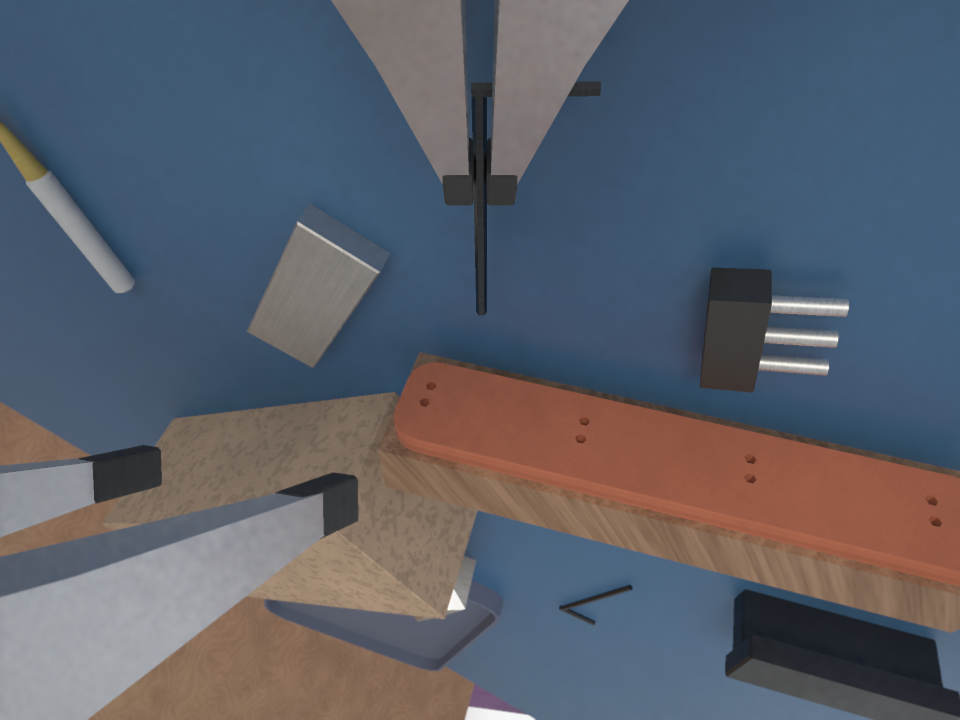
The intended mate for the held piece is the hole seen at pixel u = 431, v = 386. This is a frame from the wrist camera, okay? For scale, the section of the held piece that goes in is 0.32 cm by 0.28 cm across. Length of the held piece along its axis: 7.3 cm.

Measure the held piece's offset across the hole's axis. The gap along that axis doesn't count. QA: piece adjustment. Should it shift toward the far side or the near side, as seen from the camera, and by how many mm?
Far side, 2.9 mm
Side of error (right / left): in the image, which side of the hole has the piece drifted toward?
Right
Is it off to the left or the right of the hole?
right
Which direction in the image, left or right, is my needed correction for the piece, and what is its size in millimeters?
Left, 17.0 mm
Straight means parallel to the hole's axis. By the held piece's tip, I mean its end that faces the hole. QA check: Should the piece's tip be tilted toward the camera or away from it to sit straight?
The tip should be tilted 3° toward the camera.
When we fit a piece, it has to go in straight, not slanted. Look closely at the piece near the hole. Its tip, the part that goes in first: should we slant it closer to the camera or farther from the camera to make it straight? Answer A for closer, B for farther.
A
